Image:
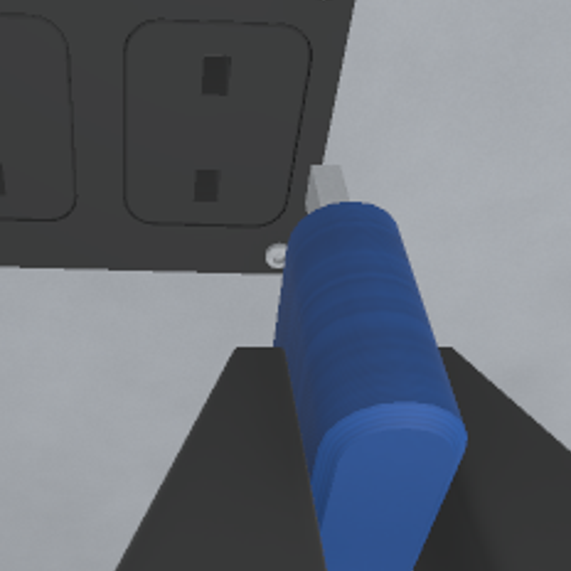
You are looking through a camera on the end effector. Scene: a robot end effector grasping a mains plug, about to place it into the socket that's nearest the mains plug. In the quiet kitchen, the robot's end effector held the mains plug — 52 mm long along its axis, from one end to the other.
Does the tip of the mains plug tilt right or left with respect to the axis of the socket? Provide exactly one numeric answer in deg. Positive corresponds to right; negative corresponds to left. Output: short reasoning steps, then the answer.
Tip at (311, 246)
50 mm back along its center line: (365, 526)
If it were straight, that would be at (374, 524)
The difference has a component of 8.2 px left
At about 9.61 px/mm, that's 8.2 / 9.61 = 0.9 mm
Its back end leans asin(0.9 / 50) = 1° that way, so its tip points right
Answer: +1

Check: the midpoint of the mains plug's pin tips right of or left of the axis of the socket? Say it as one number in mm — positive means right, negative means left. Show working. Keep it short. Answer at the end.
Tip at (311, 246), socket at (211, 134)
Gap along the axis ≈ 35.6 mm
Pushed straight in, it lands at (285, 131)
Its miss has a component of 74.1 px right
Scale that way ≈ 5.49 px/mm
Offset = 74.1 / 5.49 = 13.5 mm
Answer: +13.5

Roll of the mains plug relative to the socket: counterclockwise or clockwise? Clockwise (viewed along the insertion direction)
counterclockwise

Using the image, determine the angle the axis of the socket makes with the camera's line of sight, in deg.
28°

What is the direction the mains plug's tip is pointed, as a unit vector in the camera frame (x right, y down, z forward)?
[0.02, -0.71, 0.70]
